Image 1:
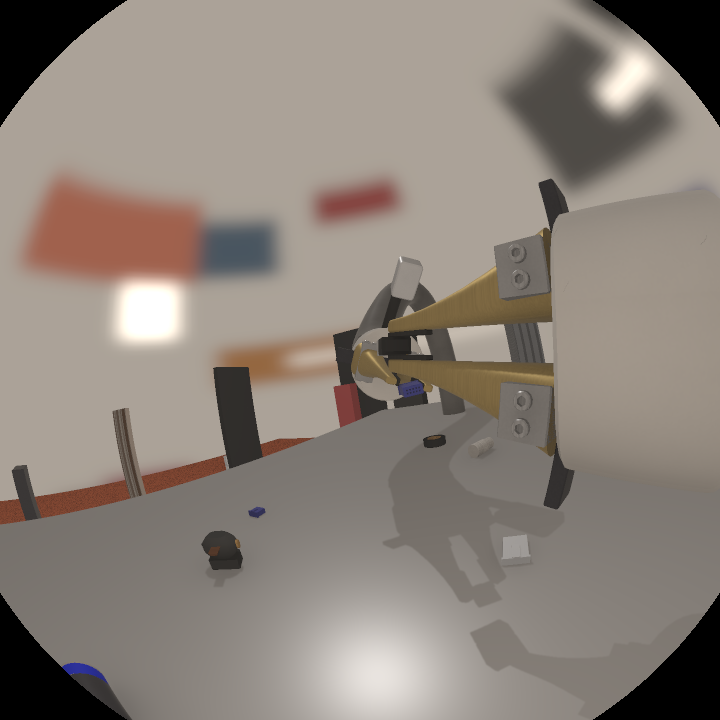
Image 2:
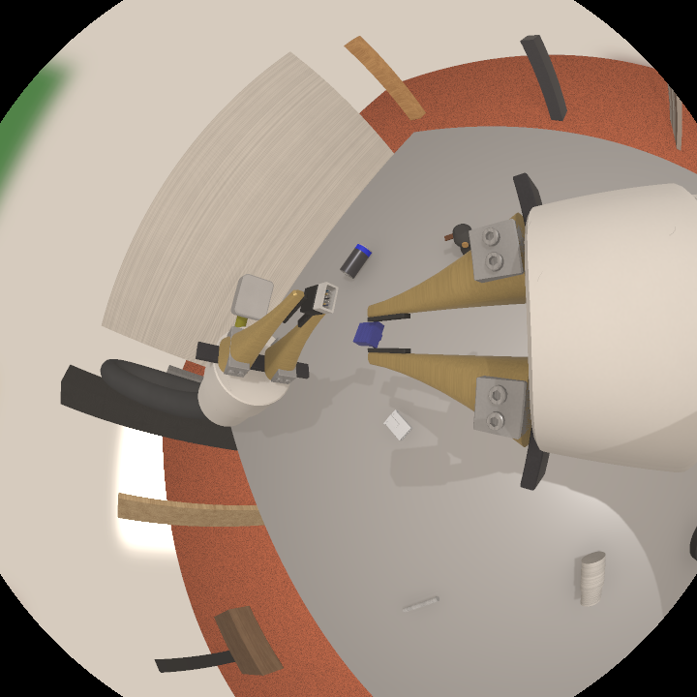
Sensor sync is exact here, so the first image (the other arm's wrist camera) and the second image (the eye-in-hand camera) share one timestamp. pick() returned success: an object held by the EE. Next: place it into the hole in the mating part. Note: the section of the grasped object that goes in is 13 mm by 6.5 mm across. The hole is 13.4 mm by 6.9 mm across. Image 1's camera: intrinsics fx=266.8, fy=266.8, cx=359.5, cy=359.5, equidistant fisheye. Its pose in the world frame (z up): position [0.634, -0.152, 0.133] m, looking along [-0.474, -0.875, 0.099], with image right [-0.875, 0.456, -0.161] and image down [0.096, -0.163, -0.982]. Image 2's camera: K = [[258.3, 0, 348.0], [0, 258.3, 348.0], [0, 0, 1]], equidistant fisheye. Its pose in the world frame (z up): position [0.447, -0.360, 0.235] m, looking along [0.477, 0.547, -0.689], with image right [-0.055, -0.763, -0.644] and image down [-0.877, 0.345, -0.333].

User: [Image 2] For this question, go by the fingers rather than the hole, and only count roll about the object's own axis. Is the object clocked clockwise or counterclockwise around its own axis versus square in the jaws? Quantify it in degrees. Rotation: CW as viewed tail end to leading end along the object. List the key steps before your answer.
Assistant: Across its leading end, its midline runs from (356, 343) to (363, 324)
Square in the fingers, that would run from (359, 344) to (359, 323)
So it's rolled about 25° clockwise
Answer: Clockwise, 25°
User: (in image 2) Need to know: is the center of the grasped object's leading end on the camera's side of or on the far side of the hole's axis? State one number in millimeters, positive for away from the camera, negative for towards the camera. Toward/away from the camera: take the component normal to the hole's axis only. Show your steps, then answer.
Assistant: Leading end at (359, 334), hole at (329, 297)
Gap along the axis ≈ 0.4 mm
Pushed straight in, it lands at (359, 334)
Its miss has a component of 25.9 px away from the camera
Scale that way ≈ 1.31 px/mm
Offset = 25.9 / 1.31 = 19.8 mm
Answer: +19.8
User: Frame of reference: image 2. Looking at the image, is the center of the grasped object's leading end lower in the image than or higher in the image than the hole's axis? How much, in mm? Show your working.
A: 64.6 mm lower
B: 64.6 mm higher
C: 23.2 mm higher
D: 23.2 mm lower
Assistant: Leading end at (359, 334), hole at (329, 297)
Gap along the axis ≈ 0.4 mm
Pushed straight in, it lands at (359, 334)
Its miss has a component of 39.7 px down in the image
Scale that way ≈ 1.71 px/mm
Offset = 39.7 / 1.71 = 23.2 mm
Answer: D
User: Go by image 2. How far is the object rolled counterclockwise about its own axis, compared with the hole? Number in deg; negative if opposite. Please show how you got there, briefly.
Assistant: Across its leading end, its midline runs from (356, 343) to (363, 324)
Matched to the hole, that would run from (357, 344) to (361, 324)
So it's rolled about 11° clockwise
Answer: -11
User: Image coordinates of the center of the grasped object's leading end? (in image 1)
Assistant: (413, 390)
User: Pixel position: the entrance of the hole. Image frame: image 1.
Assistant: (389, 347)
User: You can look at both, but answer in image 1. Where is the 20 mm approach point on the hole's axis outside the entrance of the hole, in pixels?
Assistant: (384, 349)
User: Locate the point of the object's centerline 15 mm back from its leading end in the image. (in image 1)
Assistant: (408, 387)
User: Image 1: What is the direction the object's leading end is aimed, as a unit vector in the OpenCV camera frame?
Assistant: [0.03, 0.03, -1.00]
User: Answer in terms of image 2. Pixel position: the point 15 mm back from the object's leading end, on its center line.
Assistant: (376, 334)
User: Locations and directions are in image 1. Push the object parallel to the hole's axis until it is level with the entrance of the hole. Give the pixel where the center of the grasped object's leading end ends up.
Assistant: (413, 390)
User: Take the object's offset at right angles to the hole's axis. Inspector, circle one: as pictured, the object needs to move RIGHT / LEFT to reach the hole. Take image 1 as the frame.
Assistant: Left
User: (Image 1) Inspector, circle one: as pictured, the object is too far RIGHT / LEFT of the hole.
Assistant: Right
